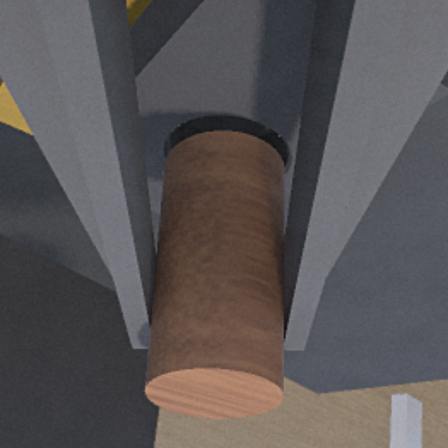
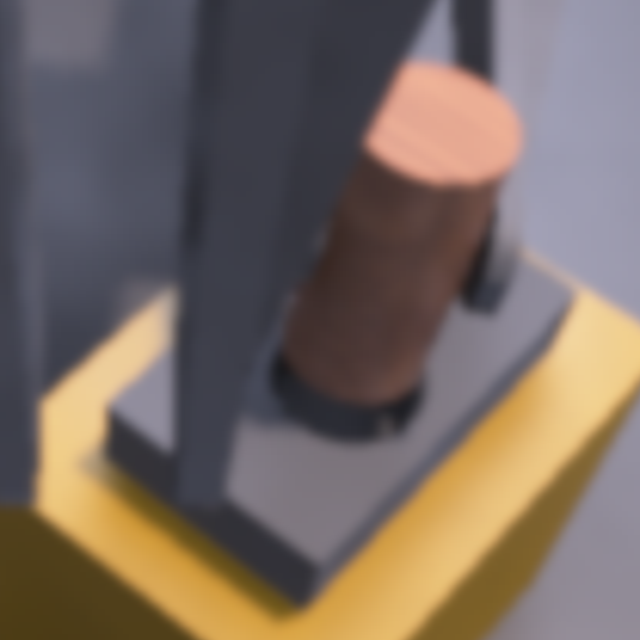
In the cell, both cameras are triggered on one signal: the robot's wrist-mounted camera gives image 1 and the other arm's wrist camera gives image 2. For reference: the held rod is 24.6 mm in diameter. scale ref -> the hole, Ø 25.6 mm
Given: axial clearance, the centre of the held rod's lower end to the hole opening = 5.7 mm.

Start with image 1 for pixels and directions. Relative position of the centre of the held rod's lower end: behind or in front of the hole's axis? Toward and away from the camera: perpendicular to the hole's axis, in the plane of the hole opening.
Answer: In front
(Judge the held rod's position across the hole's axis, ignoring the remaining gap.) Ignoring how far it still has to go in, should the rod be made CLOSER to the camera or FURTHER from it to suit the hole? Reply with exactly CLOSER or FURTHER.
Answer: FURTHER
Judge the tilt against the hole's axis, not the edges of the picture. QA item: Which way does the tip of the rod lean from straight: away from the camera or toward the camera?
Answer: The tip leans 5.4° away from the camera.
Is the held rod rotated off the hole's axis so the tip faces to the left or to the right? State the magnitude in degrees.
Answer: 3.4 degrees left
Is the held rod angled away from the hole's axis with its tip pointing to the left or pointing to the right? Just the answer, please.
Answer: Left
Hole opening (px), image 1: (227, 156)
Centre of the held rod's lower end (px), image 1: (224, 171)
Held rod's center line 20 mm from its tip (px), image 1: (220, 255)
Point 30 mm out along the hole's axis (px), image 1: (212, 286)
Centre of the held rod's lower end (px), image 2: (354, 345)
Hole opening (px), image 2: (348, 378)
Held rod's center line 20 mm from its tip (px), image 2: (384, 262)
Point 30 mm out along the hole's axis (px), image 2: (381, 265)
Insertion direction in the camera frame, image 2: [-0.02, 0.50, 0.87]
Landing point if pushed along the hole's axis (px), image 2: (348, 364)
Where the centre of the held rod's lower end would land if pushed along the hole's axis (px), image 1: (226, 148)
